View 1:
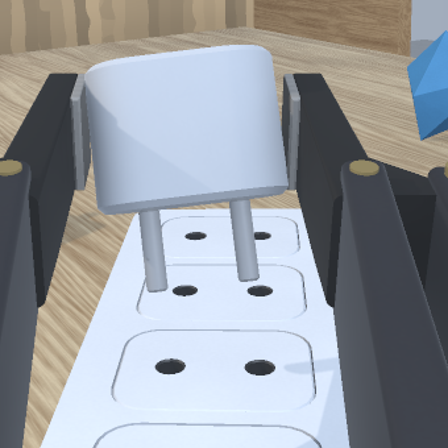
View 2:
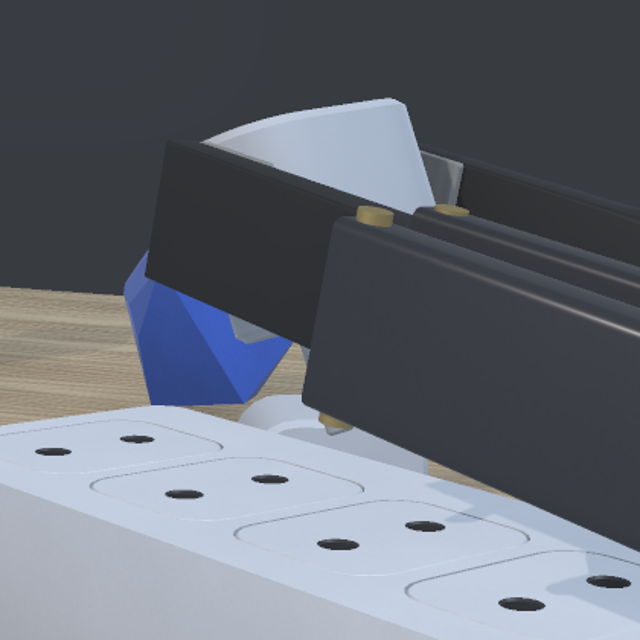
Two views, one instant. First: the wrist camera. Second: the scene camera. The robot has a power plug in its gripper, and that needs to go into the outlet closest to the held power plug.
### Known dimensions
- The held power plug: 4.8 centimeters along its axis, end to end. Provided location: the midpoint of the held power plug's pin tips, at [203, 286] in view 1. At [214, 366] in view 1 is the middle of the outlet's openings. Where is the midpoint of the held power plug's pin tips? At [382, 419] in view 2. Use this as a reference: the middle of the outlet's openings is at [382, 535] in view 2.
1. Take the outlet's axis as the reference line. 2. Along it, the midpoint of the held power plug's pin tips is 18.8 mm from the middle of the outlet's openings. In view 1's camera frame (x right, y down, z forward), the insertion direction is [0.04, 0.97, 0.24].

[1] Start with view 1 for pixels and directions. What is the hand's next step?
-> Swing the power plug's top 5.0 degrees right and 21.4 degrees to the near side, pivoting on its leading end. Twist it 4.7 degrees clockwise, as seen from its top. Shift the power plug 1.8 mm right and 0.5 mm to the far side. Then guide it straight in.

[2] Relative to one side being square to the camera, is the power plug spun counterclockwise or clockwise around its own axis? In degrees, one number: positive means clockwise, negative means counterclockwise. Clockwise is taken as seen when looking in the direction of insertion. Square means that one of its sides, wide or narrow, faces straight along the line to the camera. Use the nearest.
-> +1.0
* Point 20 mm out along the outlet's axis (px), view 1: [212, 279]
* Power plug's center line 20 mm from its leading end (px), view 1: [192, 189]
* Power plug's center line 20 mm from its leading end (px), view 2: [344, 295]
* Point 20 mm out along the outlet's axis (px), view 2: [388, 409]
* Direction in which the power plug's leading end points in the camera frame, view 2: [0.29, 0.96, -0.05]
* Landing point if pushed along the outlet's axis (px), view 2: [377, 537]
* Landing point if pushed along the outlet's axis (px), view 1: [206, 368]
